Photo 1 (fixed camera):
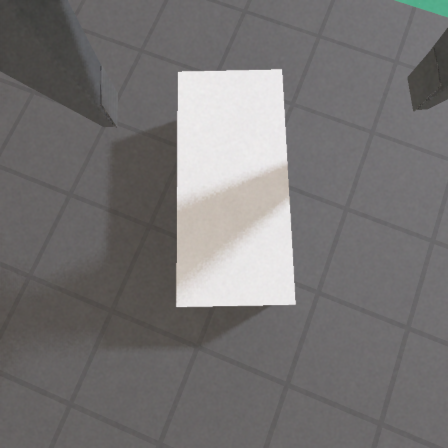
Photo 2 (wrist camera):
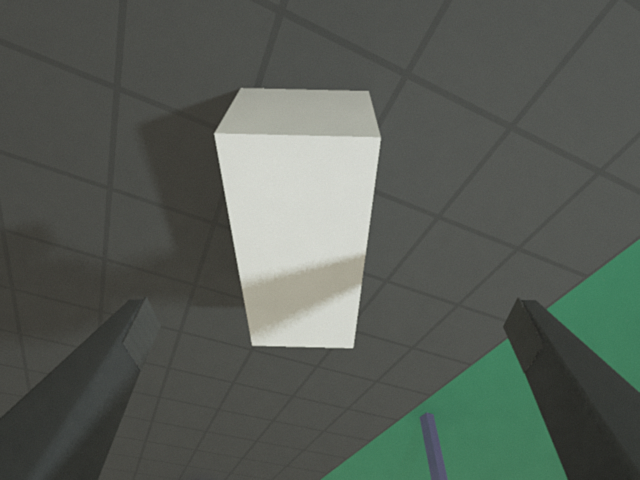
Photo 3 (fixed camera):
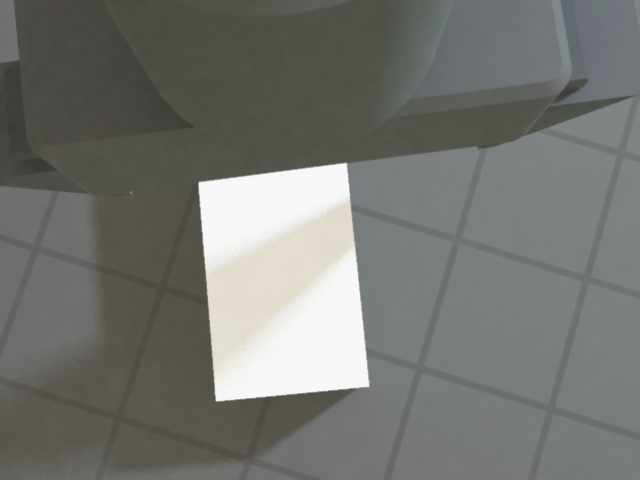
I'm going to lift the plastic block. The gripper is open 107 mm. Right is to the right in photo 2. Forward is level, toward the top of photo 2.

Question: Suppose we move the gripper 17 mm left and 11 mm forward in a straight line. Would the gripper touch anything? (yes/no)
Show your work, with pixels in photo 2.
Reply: Path of the gripper's tip: (329, 312) to (270, 286)
Height above the table: 81 mm to 81 mm
Nothing is in the way.
Answer: no
